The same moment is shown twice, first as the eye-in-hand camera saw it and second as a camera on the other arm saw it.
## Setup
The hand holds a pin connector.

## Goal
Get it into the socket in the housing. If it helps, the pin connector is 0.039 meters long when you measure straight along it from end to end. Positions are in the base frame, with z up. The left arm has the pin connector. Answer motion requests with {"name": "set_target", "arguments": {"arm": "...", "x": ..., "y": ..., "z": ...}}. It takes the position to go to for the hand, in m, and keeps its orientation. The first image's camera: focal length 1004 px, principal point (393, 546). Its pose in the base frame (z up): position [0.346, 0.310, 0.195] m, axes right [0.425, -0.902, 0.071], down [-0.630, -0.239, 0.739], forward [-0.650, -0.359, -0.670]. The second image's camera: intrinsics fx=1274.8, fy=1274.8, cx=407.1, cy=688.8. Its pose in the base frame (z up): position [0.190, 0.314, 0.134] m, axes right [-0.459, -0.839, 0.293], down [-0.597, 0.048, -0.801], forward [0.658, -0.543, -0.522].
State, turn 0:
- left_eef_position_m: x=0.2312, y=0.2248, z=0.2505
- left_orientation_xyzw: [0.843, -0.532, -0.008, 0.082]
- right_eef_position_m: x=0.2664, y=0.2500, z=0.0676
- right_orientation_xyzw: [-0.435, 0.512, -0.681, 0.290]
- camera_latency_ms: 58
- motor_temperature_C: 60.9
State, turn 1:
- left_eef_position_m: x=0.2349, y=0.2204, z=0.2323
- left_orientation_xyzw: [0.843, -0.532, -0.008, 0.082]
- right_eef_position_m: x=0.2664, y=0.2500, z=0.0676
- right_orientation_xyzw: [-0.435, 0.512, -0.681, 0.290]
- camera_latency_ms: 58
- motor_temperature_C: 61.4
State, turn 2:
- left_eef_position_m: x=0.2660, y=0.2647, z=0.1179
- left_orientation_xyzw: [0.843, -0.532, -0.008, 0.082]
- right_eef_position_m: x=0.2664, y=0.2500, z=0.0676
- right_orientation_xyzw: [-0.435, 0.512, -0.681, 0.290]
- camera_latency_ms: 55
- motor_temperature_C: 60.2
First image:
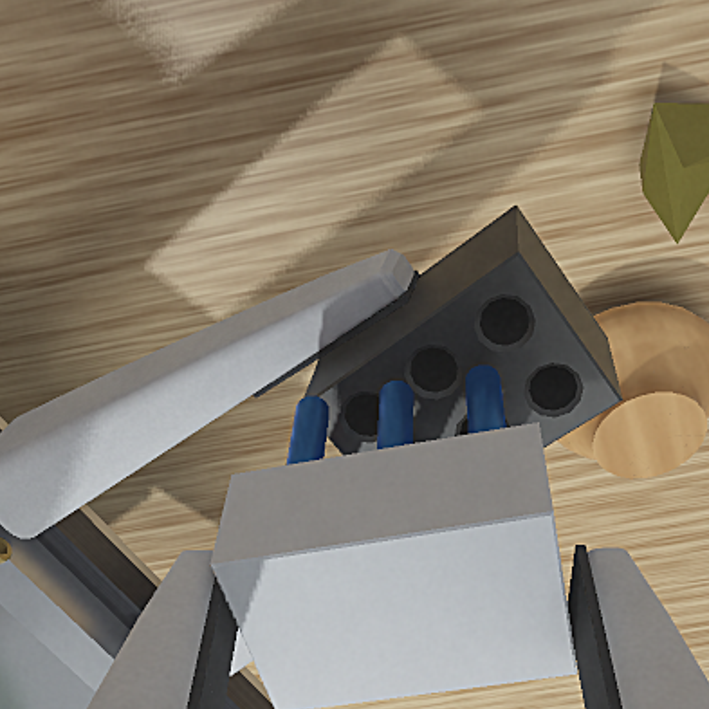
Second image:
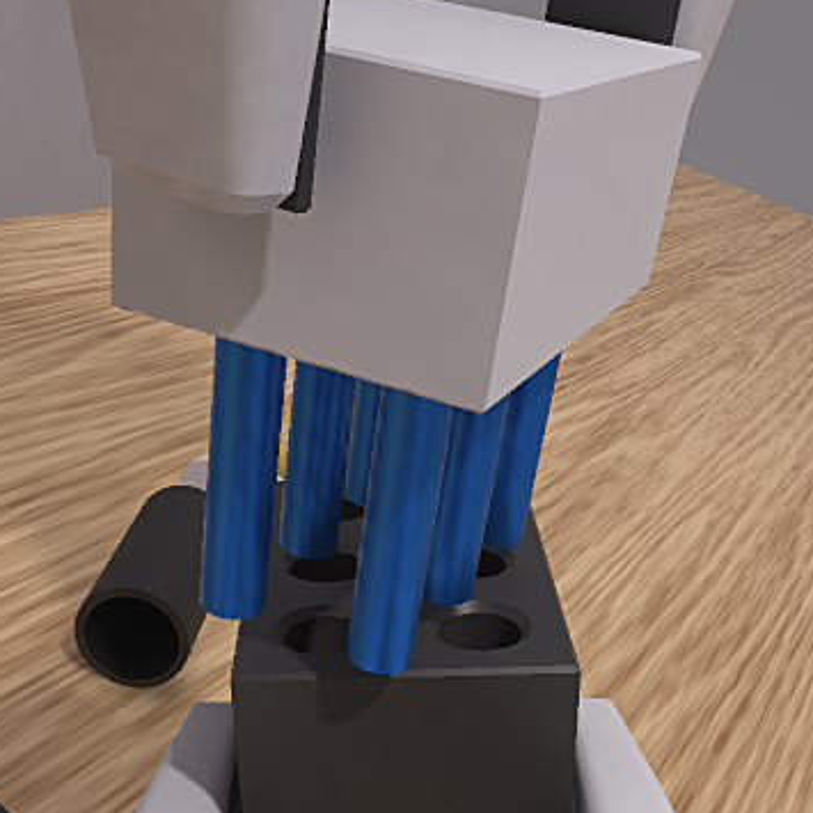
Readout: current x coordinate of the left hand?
0.2660 m
